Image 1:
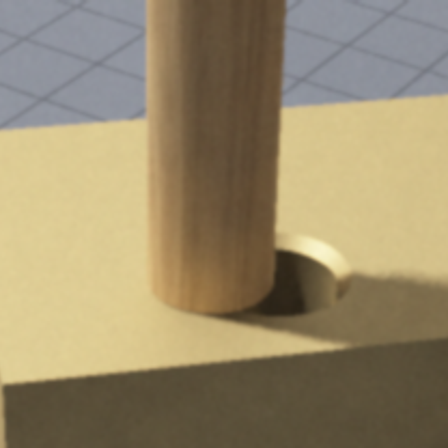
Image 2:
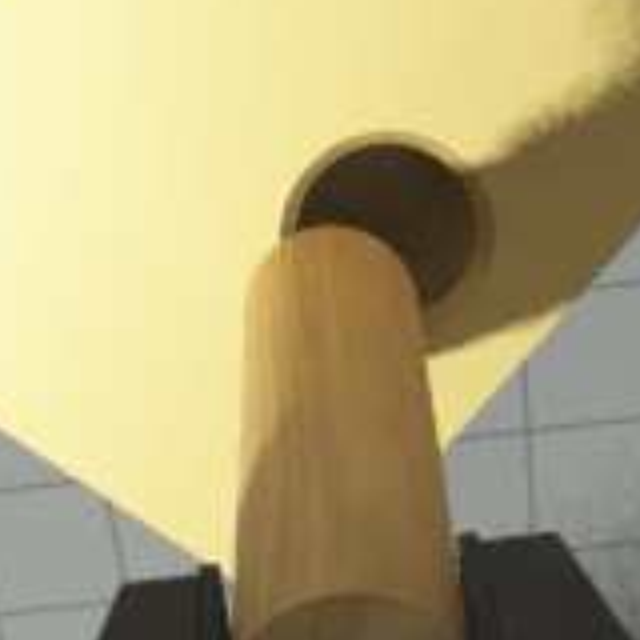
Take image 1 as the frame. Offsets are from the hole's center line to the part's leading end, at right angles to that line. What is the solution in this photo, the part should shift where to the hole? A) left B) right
B
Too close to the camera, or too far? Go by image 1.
Too close.
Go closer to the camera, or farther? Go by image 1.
Farther.
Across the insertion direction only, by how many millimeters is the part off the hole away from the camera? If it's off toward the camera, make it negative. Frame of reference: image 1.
-2.1 mm
